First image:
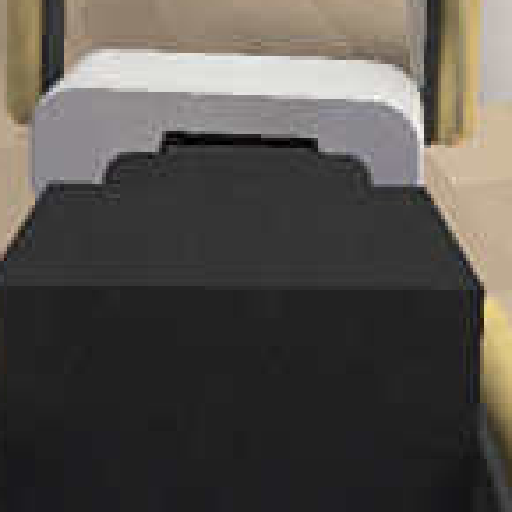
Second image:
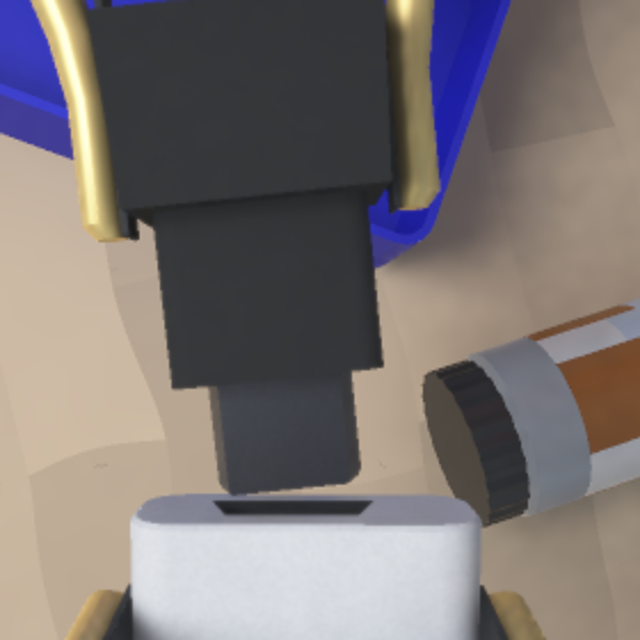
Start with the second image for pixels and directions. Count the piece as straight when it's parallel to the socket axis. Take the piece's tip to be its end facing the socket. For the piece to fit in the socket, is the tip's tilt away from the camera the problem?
No
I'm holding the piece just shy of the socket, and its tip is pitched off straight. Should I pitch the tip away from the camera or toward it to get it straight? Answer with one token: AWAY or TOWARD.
AWAY
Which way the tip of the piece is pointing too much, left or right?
It points too much to the right.
